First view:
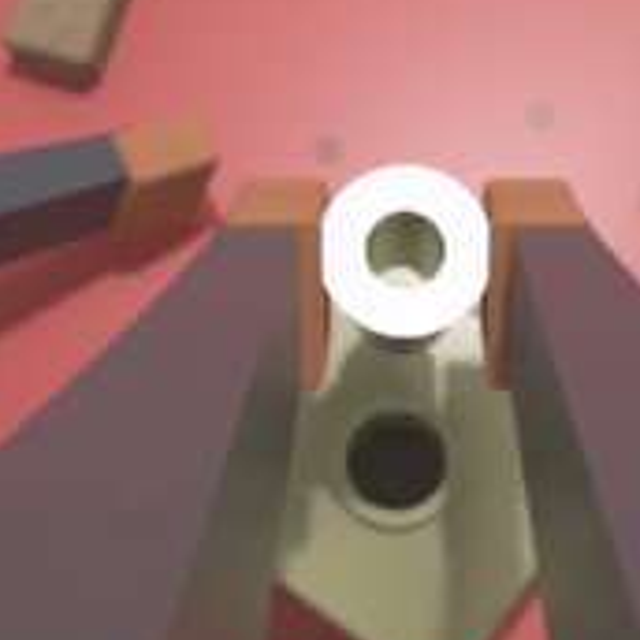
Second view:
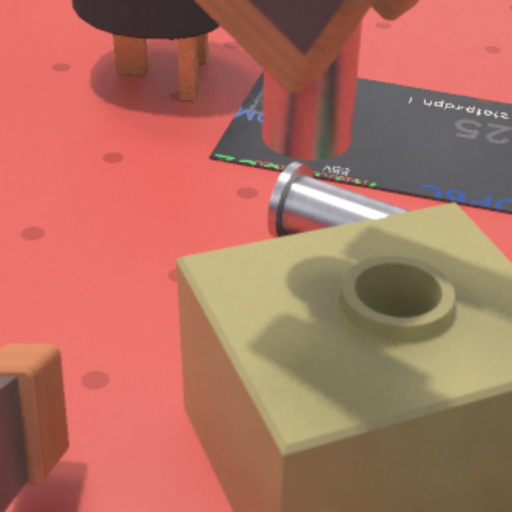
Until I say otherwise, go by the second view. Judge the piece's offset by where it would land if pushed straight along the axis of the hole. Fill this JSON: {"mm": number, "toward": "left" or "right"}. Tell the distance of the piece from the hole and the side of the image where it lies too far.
{"mm": 15.3, "toward": "left"}
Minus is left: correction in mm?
15.3 mm
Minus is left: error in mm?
-15.3 mm
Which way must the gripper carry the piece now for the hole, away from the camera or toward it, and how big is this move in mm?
Toward the camera, 8.1 mm.
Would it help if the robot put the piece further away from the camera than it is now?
No
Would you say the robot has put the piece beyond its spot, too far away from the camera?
Yes
